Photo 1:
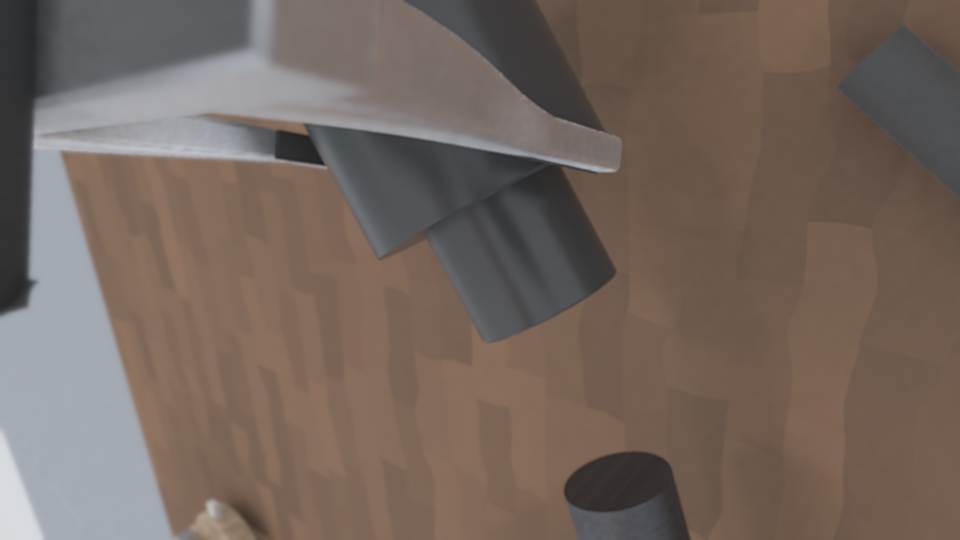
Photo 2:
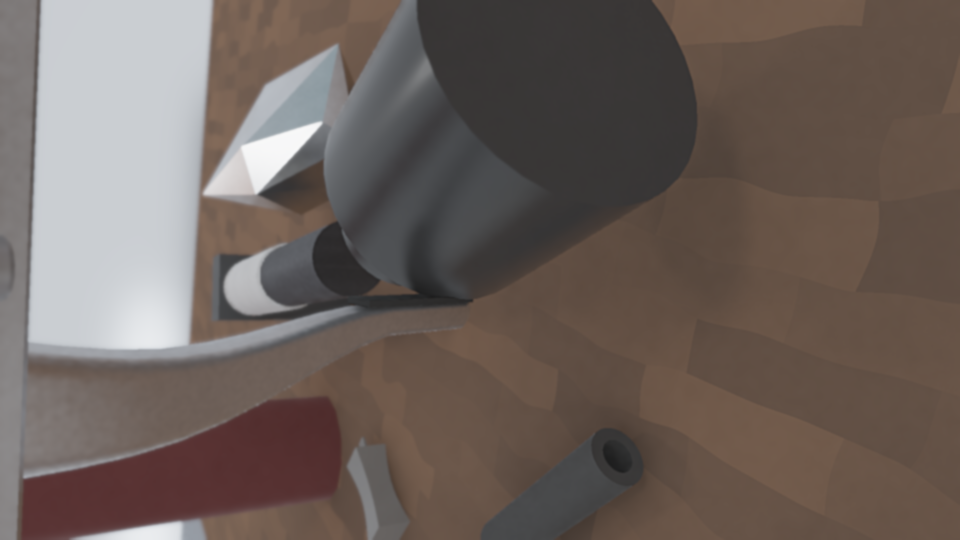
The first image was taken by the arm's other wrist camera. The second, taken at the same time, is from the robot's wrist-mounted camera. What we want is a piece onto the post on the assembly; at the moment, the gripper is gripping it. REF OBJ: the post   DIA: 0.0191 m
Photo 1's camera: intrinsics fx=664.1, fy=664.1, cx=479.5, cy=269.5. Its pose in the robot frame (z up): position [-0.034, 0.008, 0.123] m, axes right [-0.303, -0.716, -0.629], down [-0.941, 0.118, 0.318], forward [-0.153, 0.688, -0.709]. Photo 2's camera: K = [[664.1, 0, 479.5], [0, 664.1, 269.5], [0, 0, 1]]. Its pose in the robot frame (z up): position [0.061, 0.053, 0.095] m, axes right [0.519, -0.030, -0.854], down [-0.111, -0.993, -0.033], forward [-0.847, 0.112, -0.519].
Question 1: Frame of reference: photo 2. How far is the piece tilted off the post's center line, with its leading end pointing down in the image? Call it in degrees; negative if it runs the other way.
13.5
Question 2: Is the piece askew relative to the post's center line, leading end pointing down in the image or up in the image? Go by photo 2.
Down
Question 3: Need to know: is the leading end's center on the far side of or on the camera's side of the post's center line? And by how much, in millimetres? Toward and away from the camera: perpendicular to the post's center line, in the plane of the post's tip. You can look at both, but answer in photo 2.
0.5 mm to the camera's side
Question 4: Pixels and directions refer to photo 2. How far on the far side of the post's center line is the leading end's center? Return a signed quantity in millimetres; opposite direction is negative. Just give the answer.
-0.5
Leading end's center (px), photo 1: (549, 306)
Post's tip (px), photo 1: (616, 479)
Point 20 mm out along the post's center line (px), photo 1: (586, 374)
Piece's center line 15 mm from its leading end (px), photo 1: (506, 227)
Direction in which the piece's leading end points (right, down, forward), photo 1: [0.48, 0.88, 0.04]
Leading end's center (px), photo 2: (401, 227)
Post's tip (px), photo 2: (350, 257)
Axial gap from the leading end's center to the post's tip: 33.0 mm
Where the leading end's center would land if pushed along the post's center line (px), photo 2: (344, 247)
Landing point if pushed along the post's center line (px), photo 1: (600, 482)
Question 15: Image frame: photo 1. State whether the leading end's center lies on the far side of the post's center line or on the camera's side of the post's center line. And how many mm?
0.5 mm to the far side
